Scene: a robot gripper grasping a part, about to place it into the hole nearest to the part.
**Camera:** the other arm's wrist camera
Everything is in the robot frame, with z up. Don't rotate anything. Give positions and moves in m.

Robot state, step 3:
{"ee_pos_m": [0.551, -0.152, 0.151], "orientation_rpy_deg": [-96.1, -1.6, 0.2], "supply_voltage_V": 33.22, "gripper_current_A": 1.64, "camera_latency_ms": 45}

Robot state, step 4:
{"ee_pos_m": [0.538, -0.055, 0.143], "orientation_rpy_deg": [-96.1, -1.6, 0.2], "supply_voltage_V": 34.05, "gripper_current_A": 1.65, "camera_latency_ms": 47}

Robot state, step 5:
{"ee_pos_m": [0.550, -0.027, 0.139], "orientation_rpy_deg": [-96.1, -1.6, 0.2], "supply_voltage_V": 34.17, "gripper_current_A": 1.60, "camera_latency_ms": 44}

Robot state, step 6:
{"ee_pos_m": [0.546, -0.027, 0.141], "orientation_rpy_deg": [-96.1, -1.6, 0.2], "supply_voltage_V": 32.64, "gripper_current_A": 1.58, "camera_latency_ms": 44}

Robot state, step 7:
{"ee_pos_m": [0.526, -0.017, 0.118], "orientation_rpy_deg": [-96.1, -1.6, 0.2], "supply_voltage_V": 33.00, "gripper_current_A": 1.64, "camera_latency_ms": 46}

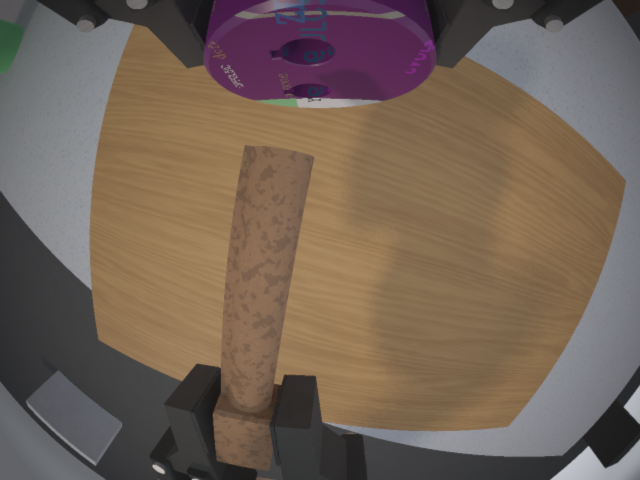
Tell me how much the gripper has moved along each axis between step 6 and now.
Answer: [-0.020, 0.010, -0.023]

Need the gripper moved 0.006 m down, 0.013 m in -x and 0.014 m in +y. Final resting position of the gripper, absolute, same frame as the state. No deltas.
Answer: [0.513, -0.003, 0.112]
